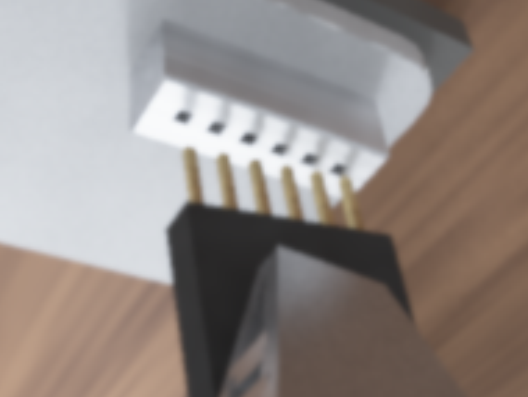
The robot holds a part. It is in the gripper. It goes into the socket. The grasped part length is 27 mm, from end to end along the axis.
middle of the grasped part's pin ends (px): (270, 164)
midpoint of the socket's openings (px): (264, 144)
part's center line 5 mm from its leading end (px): (278, 207)
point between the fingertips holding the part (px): (297, 304)
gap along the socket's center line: 1.2 mm
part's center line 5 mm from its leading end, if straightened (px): (275, 203)
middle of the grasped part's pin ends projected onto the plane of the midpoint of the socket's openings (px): (269, 155)
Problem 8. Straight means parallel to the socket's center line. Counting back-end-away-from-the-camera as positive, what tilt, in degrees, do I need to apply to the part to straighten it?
-7 degrees
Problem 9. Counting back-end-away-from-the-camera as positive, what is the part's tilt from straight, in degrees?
7 degrees
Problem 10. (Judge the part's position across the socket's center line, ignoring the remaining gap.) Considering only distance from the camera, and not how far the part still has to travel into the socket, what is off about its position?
It is too far from the camera
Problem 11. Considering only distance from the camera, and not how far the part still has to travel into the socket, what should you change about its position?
Move it closer to the camera
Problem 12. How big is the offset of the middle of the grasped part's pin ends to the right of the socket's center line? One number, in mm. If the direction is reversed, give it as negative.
0.3
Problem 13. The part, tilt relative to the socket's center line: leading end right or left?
left
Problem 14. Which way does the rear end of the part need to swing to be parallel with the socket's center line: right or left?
left
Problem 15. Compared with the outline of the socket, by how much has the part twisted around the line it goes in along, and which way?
Anticlockwise, 3°.
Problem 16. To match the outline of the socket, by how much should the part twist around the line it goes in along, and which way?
Clockwise, 3°.
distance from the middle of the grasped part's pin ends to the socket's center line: 1.7 mm
